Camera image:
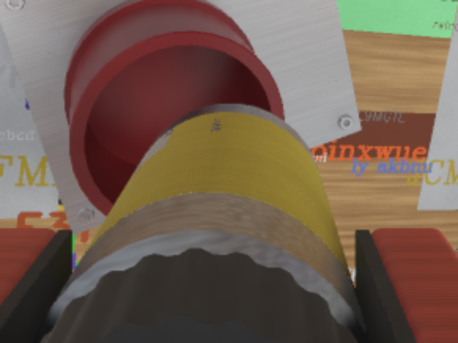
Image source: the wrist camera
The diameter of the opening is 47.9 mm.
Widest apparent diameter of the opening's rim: 193 px
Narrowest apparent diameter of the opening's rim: 170 px
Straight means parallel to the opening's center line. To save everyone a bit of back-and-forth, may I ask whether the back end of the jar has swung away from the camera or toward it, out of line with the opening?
Toward
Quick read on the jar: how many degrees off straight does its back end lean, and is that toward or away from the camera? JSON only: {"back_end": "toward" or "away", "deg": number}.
{"back_end": "toward", "deg": 15}
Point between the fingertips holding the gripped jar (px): [214, 308]
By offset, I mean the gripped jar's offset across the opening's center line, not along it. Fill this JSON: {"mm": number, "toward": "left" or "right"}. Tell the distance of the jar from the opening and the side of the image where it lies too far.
{"mm": 5.1, "toward": "right"}
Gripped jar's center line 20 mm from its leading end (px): [224, 235]
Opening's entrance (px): [182, 136]
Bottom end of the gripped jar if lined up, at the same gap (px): [205, 198]
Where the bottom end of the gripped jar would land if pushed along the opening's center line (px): [202, 132]
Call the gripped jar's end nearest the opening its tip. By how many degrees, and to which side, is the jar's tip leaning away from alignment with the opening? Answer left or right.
12 degrees, right
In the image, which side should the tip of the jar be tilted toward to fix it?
Left
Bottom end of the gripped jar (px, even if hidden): [229, 193]
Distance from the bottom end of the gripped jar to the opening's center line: 5.3 mm
